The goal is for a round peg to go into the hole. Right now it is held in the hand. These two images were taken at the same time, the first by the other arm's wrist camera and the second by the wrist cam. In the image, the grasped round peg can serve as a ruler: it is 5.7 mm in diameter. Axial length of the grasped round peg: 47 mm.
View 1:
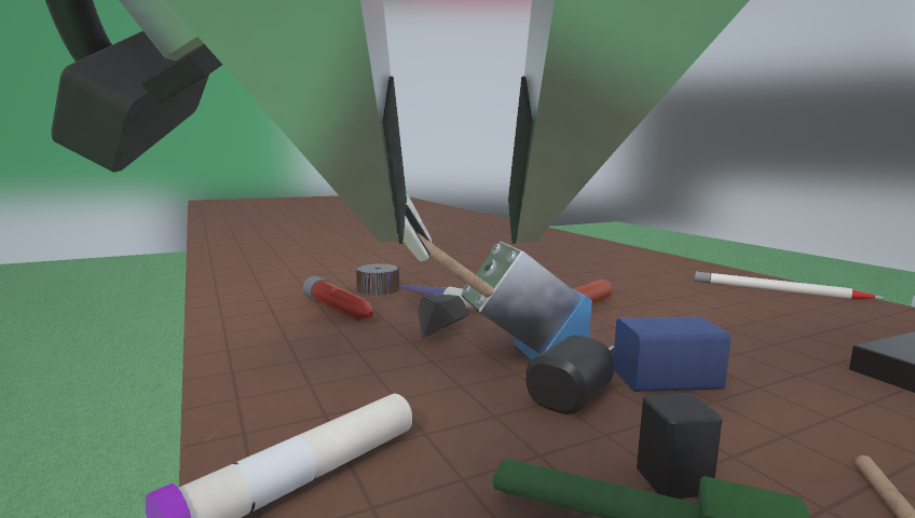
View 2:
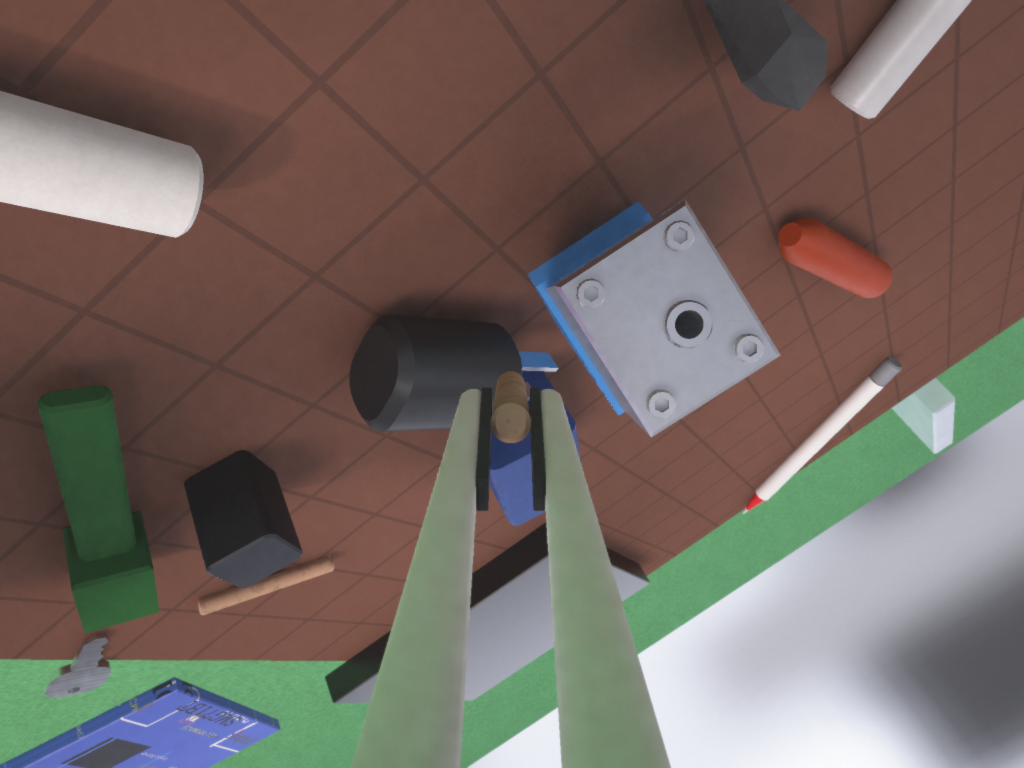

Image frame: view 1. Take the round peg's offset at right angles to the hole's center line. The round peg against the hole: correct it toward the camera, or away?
away
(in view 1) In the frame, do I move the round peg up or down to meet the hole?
up
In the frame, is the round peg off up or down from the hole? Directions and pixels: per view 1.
down
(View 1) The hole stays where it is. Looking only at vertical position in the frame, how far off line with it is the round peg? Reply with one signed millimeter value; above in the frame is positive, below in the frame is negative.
-10.0 mm
